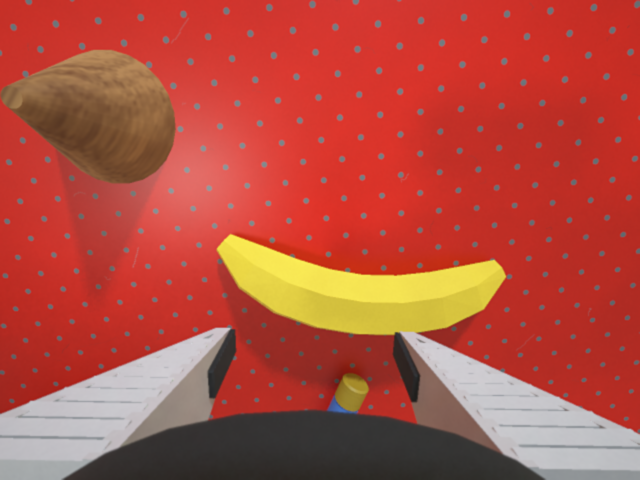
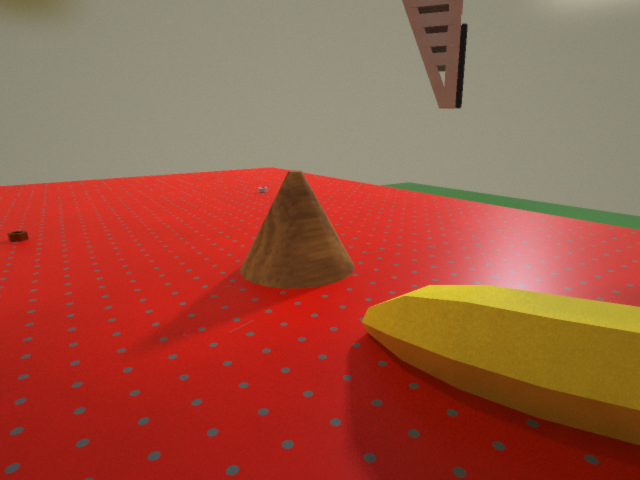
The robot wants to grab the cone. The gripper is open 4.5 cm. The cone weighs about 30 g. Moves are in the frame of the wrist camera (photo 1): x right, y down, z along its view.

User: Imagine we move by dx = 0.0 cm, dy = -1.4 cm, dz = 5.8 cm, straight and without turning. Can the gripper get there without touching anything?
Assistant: No.
